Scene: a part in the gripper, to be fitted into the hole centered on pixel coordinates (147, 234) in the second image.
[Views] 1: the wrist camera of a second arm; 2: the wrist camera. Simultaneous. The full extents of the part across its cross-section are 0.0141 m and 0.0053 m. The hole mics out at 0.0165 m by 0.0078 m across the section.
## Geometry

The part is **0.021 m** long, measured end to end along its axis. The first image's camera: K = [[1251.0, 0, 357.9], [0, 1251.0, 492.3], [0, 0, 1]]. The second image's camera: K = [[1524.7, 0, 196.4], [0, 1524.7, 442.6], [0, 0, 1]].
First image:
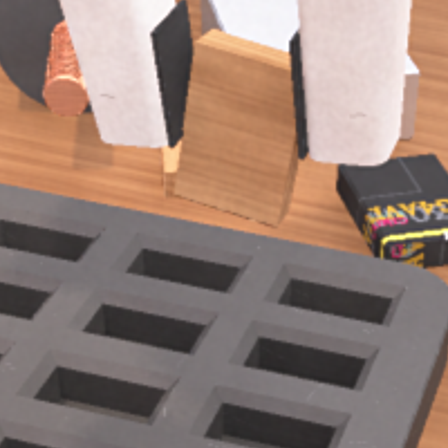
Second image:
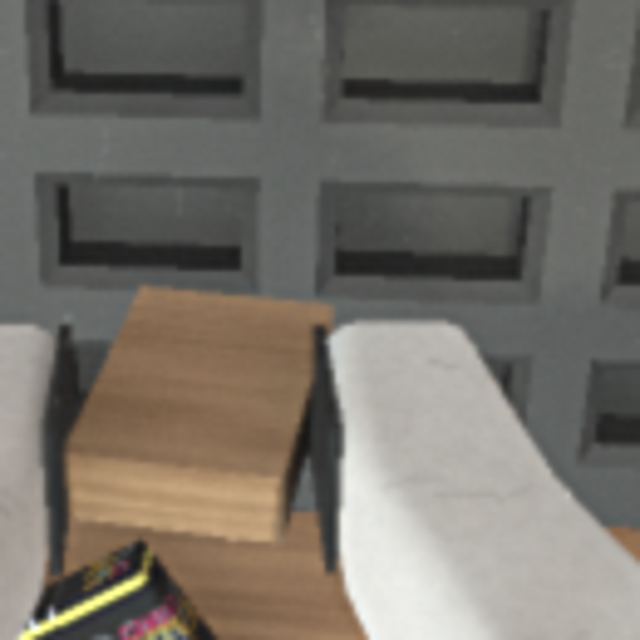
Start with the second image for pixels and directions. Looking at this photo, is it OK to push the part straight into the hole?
No. Tilt the part's rear end 5° right and 10° toward the camera, pivoting on its leading end. Move the part 8.8 mm left and 5.2 mm away from the camera. Then slide it straight in.
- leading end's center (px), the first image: [231, 206]
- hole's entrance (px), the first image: [305, 354]
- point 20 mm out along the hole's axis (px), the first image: [309, 234]
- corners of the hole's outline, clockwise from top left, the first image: [258, 327], [367, 350], [353, 382], [241, 358]
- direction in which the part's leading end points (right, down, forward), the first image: [-0.22, 0.78, 0.59]
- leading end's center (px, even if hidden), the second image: [237, 323]
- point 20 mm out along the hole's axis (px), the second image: [113, 331]
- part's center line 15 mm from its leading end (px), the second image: [191, 448]
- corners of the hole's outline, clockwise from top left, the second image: [52, 189], [241, 195], [240, 278], [57, 272]
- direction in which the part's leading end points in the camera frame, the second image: [0.22, -0.61, 0.76]
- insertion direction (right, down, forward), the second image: [0.10, -0.49, 0.87]
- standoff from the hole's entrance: 23.8 mm
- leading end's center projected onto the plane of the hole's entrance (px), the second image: [259, 207]
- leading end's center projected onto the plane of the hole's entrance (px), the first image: [233, 352]
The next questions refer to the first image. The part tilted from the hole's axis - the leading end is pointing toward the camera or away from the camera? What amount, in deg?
toward, 6°
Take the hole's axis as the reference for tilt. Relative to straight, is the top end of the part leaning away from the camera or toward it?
It leans 6 degrees away from the camera.
